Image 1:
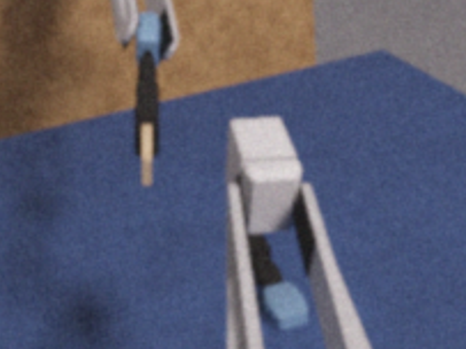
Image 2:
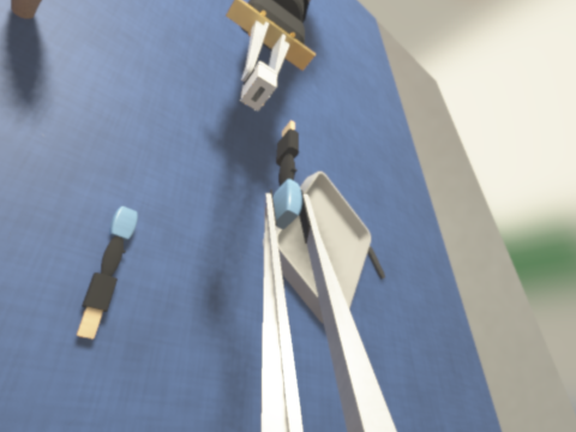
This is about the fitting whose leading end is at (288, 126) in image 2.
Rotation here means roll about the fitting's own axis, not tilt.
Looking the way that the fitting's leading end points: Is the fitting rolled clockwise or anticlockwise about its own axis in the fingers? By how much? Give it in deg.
29° clockwise
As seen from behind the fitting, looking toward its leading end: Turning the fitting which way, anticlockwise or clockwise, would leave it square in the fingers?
anticlockwise
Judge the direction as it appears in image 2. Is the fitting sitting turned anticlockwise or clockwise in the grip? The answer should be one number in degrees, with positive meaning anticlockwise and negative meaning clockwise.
-29
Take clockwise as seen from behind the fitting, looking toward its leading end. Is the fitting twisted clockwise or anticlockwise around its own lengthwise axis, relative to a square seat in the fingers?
clockwise
